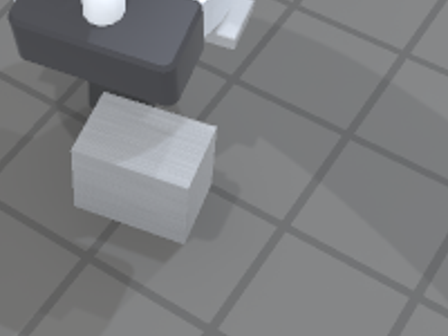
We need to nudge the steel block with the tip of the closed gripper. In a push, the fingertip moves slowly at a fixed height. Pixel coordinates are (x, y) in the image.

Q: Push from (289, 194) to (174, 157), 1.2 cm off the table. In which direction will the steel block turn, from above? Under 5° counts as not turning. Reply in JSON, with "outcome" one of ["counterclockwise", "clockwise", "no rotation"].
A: {"outcome": "counterclockwise"}
